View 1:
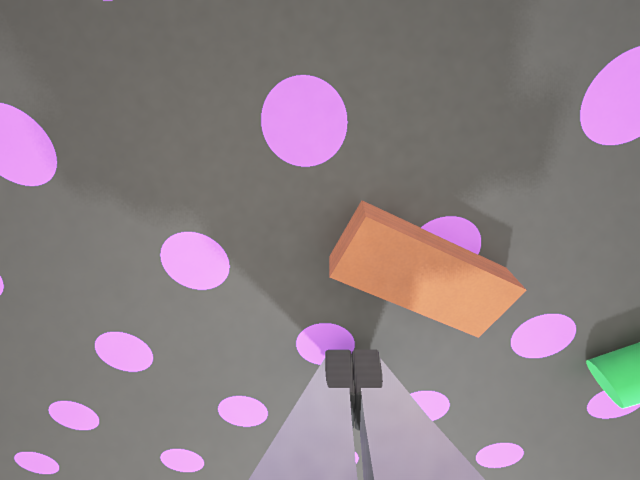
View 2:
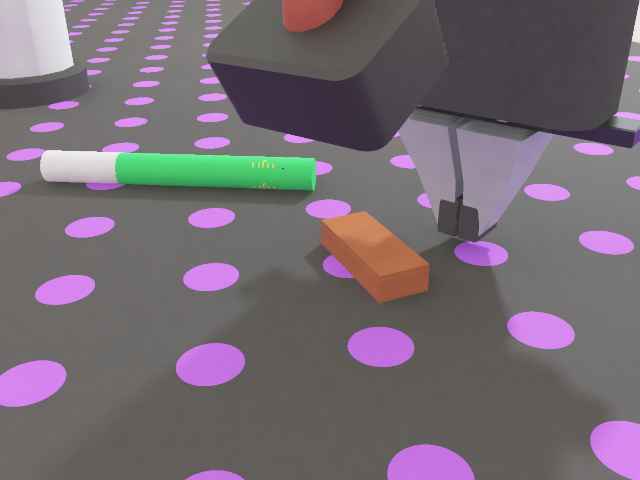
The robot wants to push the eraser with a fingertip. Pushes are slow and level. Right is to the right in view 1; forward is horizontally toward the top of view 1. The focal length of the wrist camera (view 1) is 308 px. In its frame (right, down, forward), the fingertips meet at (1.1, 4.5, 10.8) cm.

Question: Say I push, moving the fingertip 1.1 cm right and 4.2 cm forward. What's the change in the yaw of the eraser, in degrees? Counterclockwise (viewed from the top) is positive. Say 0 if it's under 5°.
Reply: -20
